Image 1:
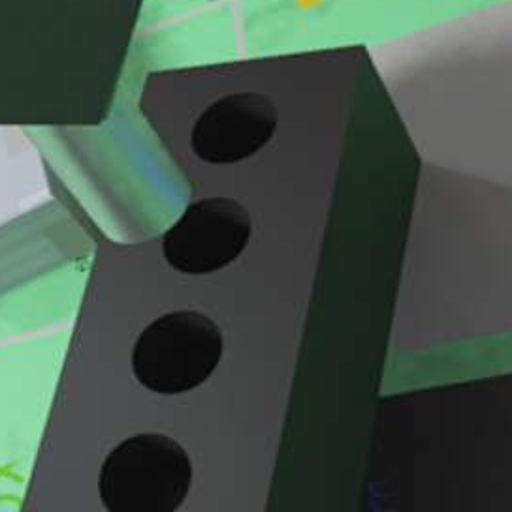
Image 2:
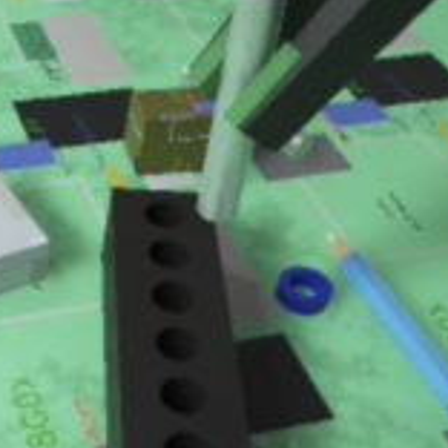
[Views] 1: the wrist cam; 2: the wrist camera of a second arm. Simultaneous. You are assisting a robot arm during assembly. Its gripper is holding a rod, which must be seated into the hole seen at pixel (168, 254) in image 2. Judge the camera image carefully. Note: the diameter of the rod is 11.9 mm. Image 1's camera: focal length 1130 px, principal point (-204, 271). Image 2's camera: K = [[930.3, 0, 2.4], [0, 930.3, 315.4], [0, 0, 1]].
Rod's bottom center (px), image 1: (143, 203)
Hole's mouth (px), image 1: (205, 235)
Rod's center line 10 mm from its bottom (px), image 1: (107, 155)
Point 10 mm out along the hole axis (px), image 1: (179, 200)
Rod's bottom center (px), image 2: (217, 209)
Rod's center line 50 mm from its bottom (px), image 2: (250, 51)
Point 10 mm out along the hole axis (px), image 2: (173, 231)
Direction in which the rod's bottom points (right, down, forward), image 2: [-0.01, 0.73, 0.68]
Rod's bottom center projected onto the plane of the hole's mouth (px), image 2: (197, 286)
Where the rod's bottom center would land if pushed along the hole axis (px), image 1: (238, 321)
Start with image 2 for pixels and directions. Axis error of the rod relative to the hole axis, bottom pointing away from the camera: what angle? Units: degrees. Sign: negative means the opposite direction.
-3
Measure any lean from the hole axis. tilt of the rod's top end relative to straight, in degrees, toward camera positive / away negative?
-3°
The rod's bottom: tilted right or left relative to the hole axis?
Right
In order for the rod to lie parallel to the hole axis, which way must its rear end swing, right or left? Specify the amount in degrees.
Right, 2°
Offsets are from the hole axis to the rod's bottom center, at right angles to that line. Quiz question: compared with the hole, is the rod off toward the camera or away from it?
Toward it
